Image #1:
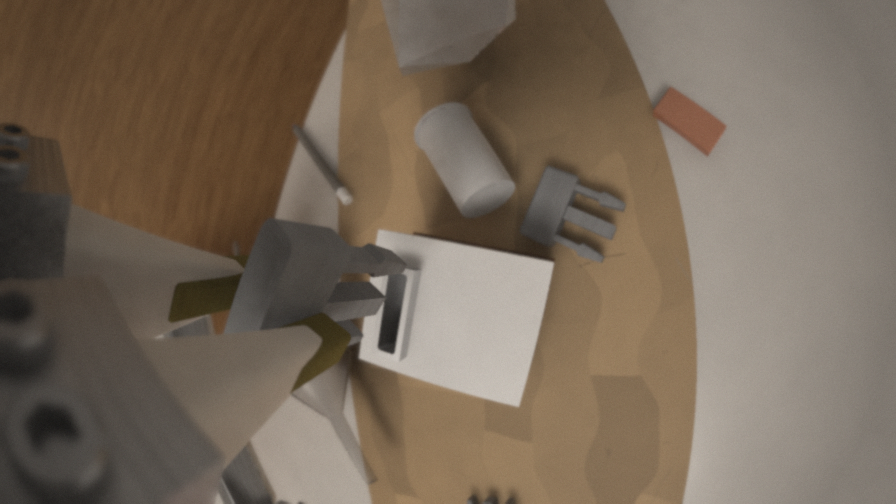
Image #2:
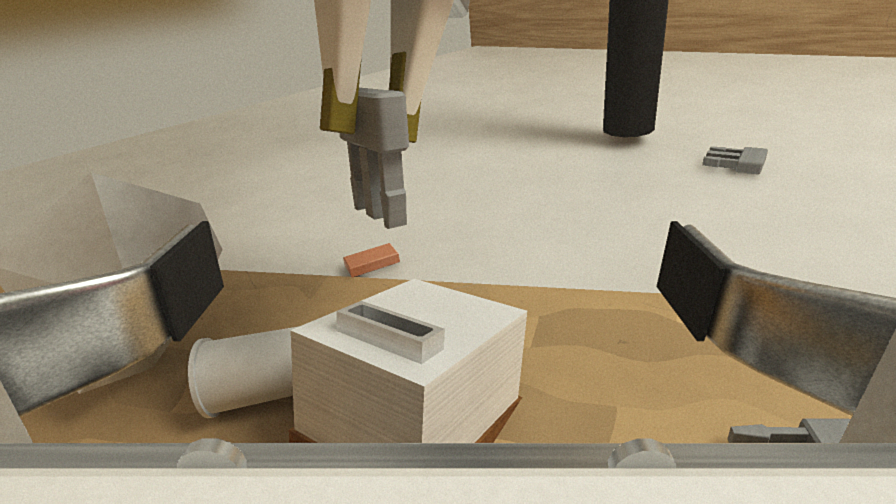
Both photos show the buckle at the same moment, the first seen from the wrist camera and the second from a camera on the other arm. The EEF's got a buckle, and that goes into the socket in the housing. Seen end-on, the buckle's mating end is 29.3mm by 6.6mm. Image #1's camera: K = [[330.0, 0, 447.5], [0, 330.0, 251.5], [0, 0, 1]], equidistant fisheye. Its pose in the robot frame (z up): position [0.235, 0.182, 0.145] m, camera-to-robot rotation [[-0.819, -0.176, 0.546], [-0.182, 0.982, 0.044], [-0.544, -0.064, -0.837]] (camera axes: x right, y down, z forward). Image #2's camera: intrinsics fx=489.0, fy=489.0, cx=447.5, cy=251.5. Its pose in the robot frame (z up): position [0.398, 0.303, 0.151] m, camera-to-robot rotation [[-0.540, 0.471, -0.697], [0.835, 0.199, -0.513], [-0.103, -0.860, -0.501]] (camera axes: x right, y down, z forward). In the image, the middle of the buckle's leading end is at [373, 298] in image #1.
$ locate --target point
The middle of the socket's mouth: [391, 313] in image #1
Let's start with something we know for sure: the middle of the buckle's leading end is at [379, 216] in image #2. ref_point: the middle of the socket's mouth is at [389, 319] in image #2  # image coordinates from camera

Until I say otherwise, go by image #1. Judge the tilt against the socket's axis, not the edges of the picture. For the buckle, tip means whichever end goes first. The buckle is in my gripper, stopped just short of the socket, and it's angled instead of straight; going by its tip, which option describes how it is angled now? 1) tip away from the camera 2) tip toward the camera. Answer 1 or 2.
2
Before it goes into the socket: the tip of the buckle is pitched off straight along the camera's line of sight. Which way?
Toward the lens
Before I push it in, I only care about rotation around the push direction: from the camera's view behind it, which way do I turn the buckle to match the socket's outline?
Counterclockwise
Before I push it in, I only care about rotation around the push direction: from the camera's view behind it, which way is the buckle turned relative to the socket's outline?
Clockwise
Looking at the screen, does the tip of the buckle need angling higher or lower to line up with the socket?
Higher
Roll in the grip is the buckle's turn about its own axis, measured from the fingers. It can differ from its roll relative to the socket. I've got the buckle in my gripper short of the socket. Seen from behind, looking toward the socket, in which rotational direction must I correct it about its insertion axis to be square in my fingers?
Counter-clockwise
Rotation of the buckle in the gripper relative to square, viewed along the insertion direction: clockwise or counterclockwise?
Clockwise
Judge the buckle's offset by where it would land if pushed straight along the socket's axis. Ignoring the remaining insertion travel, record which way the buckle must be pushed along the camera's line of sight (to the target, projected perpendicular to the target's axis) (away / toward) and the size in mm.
Away, 13 mm
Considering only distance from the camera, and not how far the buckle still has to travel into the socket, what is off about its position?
It is too close to the camera
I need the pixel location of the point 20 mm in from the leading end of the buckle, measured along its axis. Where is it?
[318, 303]
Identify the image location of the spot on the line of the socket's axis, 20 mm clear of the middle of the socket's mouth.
[362, 324]
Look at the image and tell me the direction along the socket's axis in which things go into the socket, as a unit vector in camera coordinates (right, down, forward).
[0.29, 0.01, 0.96]
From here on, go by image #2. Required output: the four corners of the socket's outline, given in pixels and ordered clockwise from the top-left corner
[345, 310], [361, 304], [435, 329], [420, 337]
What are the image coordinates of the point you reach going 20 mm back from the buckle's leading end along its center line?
[373, 154]
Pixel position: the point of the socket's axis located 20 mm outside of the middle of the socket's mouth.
[390, 259]
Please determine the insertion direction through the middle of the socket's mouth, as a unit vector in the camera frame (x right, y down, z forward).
[-0.05, 0.96, 0.28]
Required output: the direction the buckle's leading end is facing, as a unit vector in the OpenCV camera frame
[0.04, 0.92, 0.38]
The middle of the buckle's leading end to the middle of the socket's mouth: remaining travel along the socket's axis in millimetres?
30 mm
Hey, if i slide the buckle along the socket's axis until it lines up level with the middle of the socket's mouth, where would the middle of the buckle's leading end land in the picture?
[378, 302]
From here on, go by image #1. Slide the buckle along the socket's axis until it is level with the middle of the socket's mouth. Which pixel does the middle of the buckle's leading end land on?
[417, 287]
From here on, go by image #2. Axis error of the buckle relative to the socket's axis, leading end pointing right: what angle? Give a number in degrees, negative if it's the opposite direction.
6
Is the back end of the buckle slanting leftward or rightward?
It slants leftward.
